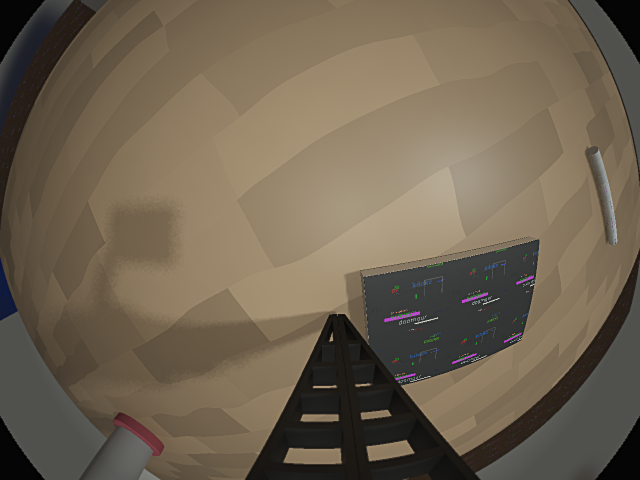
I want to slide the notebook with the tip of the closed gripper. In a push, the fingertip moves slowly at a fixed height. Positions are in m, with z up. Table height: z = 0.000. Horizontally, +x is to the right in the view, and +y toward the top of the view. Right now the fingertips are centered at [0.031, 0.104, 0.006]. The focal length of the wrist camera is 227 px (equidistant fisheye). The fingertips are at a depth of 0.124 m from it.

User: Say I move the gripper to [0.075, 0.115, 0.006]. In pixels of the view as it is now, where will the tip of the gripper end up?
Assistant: [411, 300]

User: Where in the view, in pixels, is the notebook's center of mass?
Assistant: [464, 316]

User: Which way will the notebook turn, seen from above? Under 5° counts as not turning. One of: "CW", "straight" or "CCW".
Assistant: CW
